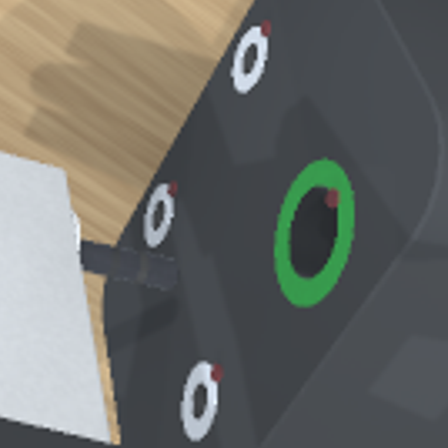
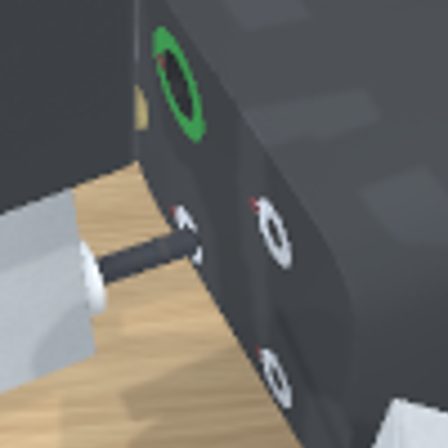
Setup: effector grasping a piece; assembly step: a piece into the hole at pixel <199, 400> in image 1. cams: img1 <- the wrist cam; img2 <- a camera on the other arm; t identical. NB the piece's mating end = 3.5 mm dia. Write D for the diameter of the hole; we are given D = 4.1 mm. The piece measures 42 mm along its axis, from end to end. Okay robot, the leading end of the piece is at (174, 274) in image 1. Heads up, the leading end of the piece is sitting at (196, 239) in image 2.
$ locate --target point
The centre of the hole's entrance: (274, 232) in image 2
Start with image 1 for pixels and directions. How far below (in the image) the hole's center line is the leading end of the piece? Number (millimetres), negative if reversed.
-12.8
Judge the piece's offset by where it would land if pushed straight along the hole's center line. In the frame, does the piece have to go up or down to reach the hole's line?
It has to go down in the frame.
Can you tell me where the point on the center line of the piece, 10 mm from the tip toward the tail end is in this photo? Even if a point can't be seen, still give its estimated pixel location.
(95, 258)
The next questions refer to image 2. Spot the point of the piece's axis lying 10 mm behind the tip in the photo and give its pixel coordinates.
(121, 264)
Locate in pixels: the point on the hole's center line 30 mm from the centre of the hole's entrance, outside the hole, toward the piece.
(36, 326)
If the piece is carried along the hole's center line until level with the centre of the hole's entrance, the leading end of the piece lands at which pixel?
(240, 222)
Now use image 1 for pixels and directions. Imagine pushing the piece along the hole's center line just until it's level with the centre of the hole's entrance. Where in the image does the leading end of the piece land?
(222, 287)
